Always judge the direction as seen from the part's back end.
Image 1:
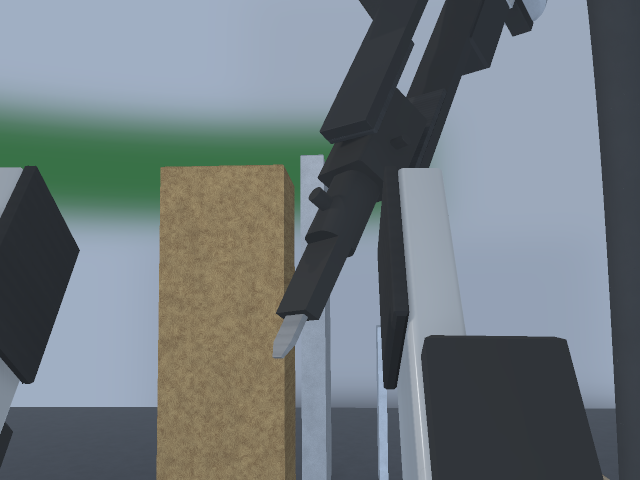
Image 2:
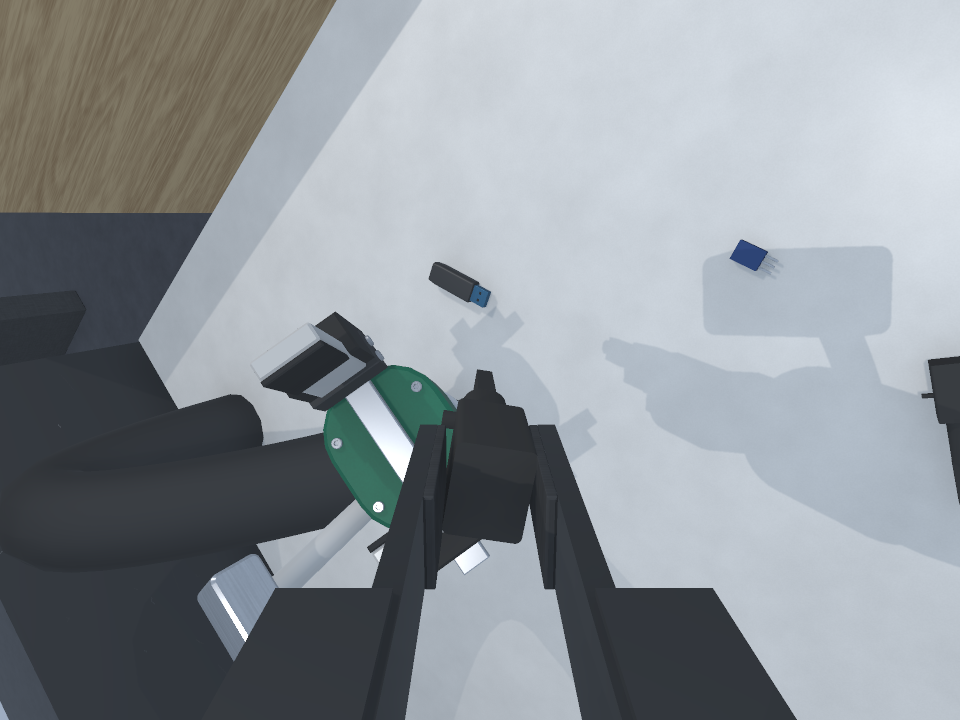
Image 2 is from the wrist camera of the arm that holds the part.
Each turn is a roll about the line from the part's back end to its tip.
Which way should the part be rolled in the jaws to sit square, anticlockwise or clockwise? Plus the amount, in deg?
10 degrees anticlockwise
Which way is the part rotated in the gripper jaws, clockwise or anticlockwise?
clockwise
